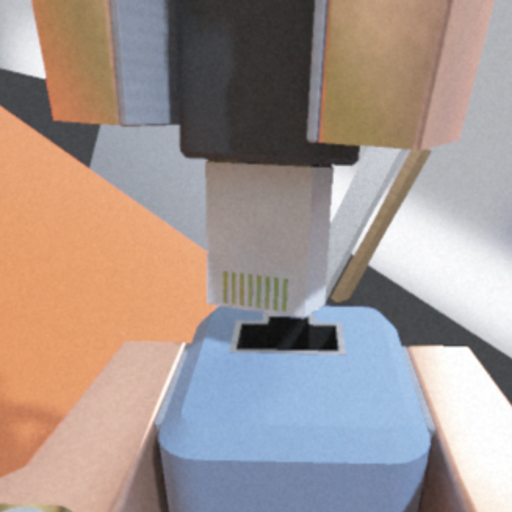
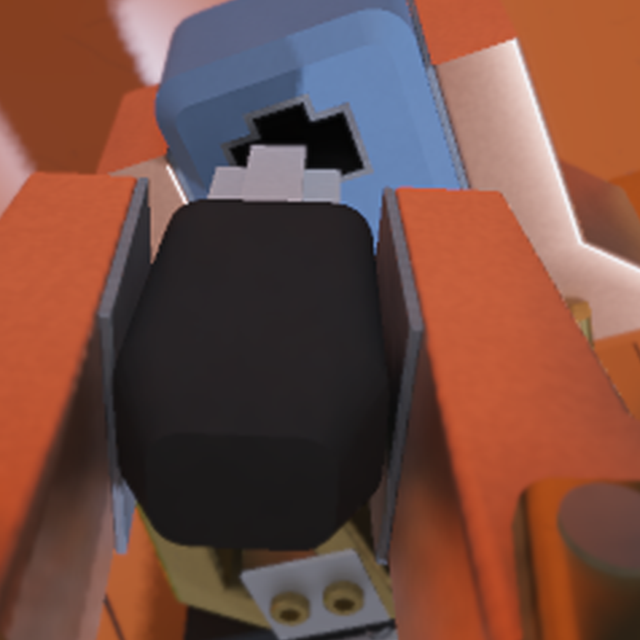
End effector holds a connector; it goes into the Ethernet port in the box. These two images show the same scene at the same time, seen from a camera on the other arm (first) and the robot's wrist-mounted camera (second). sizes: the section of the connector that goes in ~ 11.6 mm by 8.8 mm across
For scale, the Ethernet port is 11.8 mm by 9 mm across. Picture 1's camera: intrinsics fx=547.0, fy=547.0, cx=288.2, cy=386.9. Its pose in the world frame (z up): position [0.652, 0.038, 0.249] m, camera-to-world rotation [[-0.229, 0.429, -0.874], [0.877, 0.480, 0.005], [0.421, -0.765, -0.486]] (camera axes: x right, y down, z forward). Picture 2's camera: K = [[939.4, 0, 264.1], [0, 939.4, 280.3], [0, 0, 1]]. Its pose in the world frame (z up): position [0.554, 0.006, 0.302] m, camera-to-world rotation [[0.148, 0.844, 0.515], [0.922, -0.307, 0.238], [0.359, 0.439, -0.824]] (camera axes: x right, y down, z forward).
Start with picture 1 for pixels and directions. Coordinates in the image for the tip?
(266,305)
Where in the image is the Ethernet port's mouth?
(288,337)
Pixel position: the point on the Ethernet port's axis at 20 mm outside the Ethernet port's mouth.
(290,158)
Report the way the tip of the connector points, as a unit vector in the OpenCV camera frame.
[-0.04, 0.92, 0.38]
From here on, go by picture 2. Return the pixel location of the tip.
(277,199)
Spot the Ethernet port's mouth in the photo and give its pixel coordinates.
(297,158)
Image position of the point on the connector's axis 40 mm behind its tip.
(245,461)
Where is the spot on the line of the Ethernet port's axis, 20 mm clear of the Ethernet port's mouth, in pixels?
(298,283)
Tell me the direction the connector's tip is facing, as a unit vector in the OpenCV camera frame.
[0.06, -0.46, 0.89]
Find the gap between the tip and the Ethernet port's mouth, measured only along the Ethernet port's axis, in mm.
4.5 mm
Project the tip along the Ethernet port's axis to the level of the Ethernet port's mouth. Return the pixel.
(278,175)
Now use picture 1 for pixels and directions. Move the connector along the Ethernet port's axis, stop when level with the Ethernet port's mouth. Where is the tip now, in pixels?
(267,341)
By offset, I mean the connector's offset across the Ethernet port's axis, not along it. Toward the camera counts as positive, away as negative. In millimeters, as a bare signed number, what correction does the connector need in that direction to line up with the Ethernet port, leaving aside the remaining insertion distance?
-1.0
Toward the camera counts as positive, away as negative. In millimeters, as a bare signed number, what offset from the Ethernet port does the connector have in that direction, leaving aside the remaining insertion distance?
1.0
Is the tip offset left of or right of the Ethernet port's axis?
left
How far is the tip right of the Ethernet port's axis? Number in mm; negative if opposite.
-2.5
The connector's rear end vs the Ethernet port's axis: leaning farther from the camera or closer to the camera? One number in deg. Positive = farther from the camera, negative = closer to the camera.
11
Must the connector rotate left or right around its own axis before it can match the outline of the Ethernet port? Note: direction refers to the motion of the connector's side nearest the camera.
right
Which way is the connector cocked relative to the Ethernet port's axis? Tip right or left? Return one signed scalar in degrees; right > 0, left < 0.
-2
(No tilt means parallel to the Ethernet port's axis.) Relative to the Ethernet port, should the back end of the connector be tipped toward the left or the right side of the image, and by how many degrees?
Toward the left side, 2 degrees
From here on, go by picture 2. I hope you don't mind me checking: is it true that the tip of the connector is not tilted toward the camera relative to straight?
Yes
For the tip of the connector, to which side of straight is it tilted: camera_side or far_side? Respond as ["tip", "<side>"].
["tip", "far_side"]
